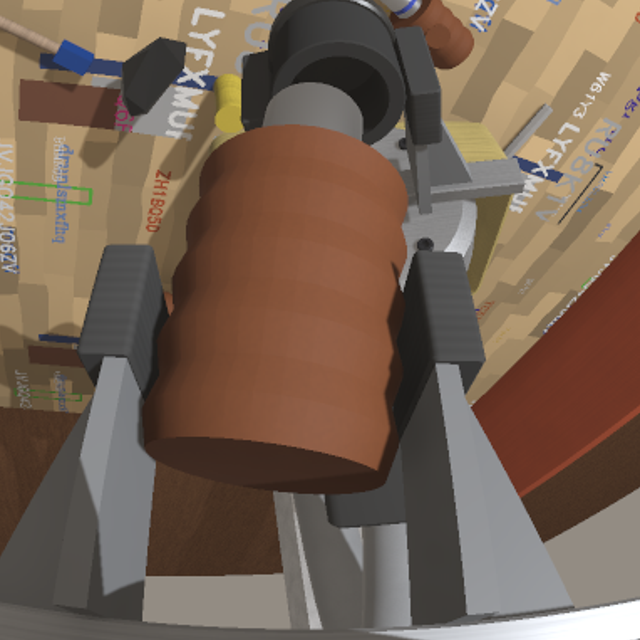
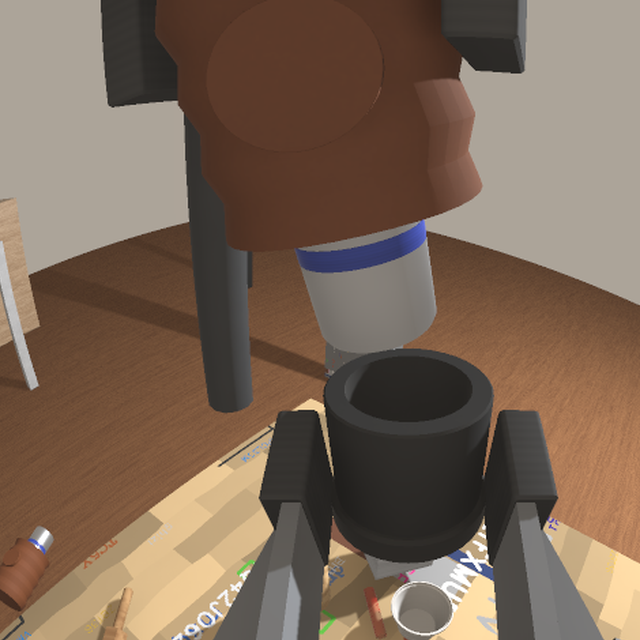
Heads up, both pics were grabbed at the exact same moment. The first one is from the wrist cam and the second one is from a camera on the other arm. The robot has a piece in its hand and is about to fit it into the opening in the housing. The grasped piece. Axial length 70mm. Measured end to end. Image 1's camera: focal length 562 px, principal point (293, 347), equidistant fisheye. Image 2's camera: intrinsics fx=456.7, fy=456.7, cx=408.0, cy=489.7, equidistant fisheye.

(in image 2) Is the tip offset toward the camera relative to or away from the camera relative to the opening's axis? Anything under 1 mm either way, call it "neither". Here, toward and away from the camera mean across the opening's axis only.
Away
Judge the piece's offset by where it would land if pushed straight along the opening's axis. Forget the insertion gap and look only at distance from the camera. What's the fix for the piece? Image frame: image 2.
Move it toward the camera.
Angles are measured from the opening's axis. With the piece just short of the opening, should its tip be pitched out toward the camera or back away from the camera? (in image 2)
Out toward the camera
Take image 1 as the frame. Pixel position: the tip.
(314, 117)
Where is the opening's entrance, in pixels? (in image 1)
(338, 100)
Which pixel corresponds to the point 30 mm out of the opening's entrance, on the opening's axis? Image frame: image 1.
(347, 187)
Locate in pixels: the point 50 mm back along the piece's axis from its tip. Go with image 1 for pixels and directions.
(282, 343)
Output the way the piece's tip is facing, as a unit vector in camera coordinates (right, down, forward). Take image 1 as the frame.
[0.12, -0.91, 0.40]
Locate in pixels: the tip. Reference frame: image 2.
(379, 321)
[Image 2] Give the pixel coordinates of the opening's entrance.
(408, 385)
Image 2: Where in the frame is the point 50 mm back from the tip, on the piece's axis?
(309, 18)
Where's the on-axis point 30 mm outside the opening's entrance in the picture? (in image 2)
(408, 212)
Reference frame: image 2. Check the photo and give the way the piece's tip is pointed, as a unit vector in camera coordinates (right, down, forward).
[0.15, 0.61, 0.78]
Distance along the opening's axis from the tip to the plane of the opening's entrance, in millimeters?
10.7 mm
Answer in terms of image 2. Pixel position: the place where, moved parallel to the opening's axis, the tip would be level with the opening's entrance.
(381, 375)
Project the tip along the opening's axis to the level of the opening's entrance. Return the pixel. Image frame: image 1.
(313, 91)
